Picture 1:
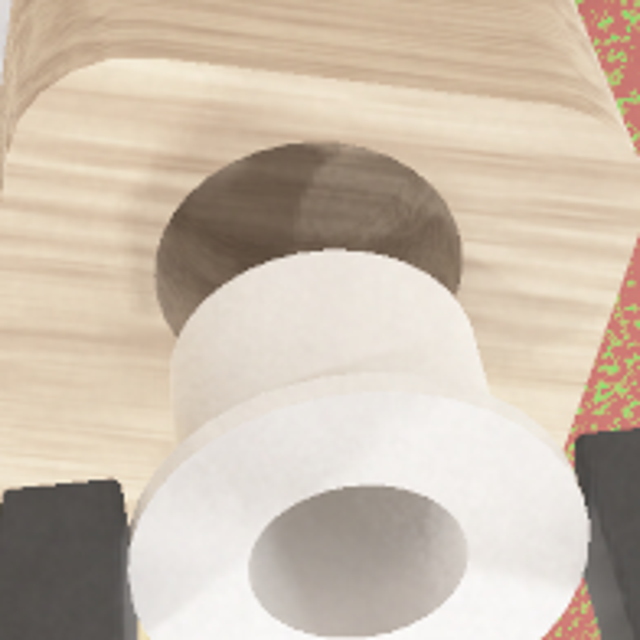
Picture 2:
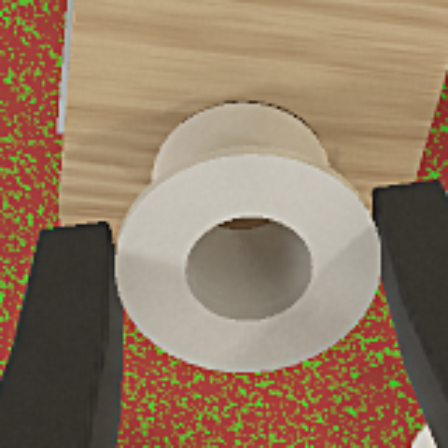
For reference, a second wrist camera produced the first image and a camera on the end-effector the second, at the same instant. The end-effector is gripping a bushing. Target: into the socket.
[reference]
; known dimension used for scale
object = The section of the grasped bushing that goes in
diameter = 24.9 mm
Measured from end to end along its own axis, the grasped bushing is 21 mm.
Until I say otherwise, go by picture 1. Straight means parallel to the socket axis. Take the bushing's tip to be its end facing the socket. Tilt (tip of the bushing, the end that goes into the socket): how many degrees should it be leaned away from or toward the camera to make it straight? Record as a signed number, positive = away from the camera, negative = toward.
3°
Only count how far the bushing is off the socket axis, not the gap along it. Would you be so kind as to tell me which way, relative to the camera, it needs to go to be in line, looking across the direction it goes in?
Toward the camera
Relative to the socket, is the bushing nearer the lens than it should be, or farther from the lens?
Farther
